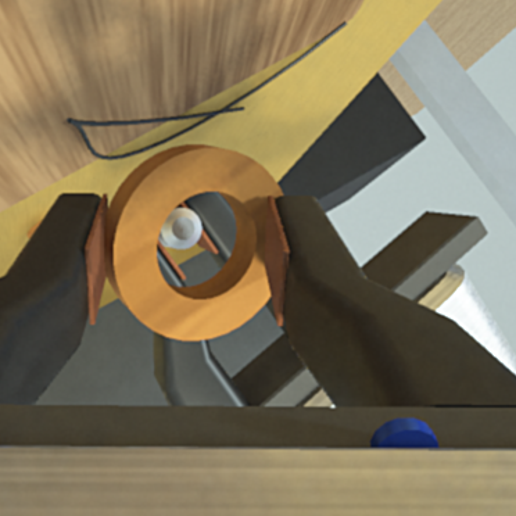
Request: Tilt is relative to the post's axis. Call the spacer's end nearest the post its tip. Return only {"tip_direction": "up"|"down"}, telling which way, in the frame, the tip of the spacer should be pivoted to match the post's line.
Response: {"tip_direction": "down"}

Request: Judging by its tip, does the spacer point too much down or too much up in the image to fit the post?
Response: up

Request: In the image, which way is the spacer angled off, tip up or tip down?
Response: Tip up

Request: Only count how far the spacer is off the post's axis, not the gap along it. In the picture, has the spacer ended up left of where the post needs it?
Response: Yes

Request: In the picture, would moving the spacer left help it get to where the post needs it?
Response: No

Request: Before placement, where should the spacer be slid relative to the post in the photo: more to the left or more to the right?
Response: It should be slid more to the right.

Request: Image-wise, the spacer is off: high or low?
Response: Low

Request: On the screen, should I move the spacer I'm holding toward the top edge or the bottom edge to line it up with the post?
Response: top

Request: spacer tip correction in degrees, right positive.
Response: 13.1
